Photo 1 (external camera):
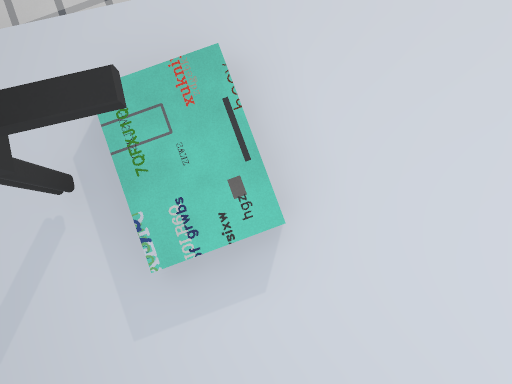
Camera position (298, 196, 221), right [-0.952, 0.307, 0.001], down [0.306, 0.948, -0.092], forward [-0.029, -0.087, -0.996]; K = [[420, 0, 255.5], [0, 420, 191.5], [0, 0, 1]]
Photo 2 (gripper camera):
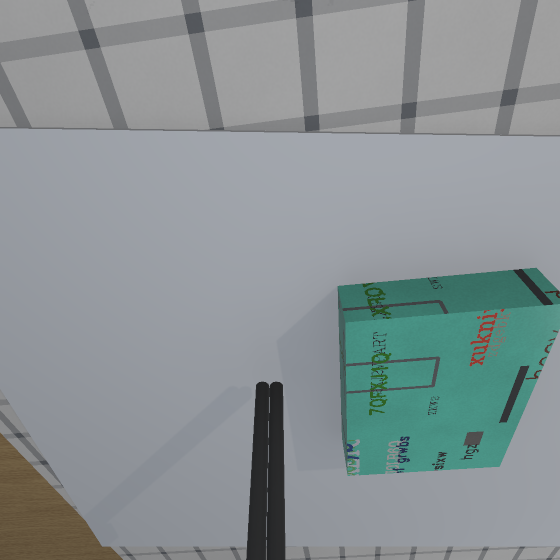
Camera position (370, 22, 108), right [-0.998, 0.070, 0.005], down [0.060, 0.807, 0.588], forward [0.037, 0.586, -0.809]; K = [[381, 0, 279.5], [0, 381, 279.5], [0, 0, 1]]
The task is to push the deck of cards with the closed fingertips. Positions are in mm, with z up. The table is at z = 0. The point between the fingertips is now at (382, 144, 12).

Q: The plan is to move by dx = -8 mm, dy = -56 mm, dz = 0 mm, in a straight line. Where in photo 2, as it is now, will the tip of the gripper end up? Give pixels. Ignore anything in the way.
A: (279, 272)

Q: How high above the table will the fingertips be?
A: 12 mm

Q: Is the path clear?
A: Yes.

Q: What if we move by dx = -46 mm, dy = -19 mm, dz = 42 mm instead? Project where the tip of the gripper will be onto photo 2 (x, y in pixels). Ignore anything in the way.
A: (430, 461)

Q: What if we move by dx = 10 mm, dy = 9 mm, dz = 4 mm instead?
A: (247, 412)

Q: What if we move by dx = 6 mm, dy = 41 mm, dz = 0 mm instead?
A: (264, 447)

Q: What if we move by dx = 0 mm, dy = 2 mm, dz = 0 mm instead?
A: (269, 392)

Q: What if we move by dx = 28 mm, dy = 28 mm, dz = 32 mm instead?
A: (198, 512)

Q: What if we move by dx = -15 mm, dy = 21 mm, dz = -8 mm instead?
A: (306, 402)
